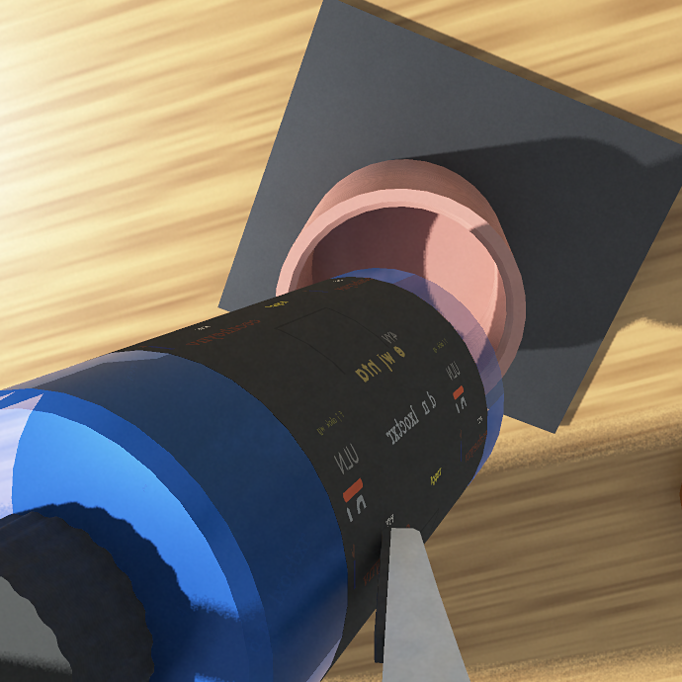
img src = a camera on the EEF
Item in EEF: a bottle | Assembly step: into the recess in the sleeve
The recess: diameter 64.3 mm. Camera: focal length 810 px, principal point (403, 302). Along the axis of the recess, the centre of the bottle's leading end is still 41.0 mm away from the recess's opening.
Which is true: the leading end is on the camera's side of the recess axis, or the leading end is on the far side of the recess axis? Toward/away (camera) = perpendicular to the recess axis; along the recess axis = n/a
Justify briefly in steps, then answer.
Leading end at (387, 386), recess at (400, 313)
Gap along the axis ≈ 41.0 mm
Pushed straight in, it lands at (393, 331)
Its miss has a component of 18.4 px away from the camera
Scale that way ≈ 3.12 px/mm
Offset = 18.4 / 3.12 = 5.9 mm
Final answer: far side
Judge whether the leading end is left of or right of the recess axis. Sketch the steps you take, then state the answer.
Leading end at (387, 386), recess at (400, 313)
Gap along the axis ≈ 41.0 mm
Pushed straight in, it lands at (393, 331)
Its miss has a component of 5.4 px left
Scale that way ≈ 3.31 px/mm
Offset = 5.4 / 3.31 = 1.6 mm
Final answer: left
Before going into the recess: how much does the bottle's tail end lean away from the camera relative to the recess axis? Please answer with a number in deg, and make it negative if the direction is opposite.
-5
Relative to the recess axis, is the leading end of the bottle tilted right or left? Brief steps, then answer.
Leading end at (387, 386)
50 mm back along its center line: (291, 455)
If it were straight, that would be at (377, 492)
The difference has a component of 89.2 px left
At about 5.07 px/mm, that's 89.2 / 5.07 = 17.6 mm
Its tail end leans asin(17.6 / 50) = 21° that way, so its leading end points right
Final answer: right
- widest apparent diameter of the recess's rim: 213 px
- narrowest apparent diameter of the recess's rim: 200 px
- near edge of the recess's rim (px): (409, 208)
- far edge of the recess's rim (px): (391, 409)
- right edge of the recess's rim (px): (506, 322)
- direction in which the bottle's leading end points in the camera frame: [0.36, -0.18, 0.91]
